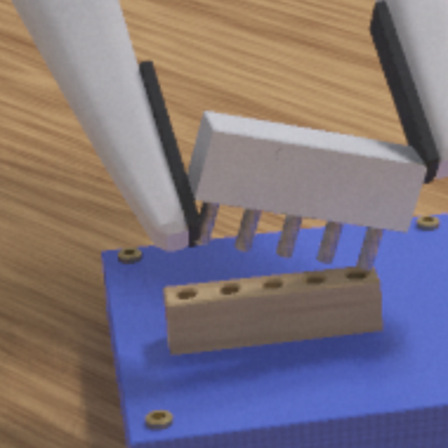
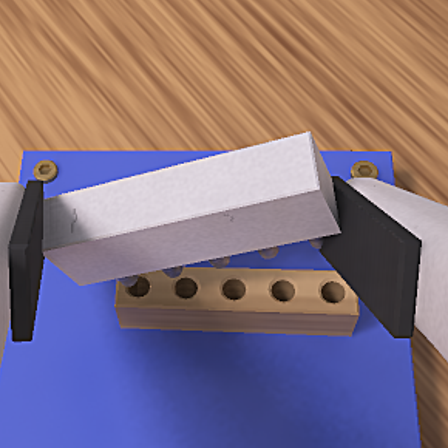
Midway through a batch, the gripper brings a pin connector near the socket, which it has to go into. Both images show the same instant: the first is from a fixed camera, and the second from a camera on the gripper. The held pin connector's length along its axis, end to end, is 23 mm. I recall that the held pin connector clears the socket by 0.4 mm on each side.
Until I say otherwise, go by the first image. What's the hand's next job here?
Tilt the pin connector's rear end 18° left and 3° towards the camera, pivoting on its leading end. Turn it 5° clockwise, as seen from its rear end. Shift the pin connector 2.5 mm left and 1.8 mm away from the camera. Then push it straight in.
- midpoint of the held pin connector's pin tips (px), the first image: [283, 254]
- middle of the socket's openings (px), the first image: [271, 283]
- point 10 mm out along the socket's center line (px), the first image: [268, 234]
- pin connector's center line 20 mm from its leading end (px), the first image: [312, 155]
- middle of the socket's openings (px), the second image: [234, 288]
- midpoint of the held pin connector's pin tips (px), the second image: [220, 259]
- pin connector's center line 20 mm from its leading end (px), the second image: [176, 204]
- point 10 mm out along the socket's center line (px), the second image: [235, 263]
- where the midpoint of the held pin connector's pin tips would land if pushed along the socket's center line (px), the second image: [220, 276]
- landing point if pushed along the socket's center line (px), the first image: [285, 287]
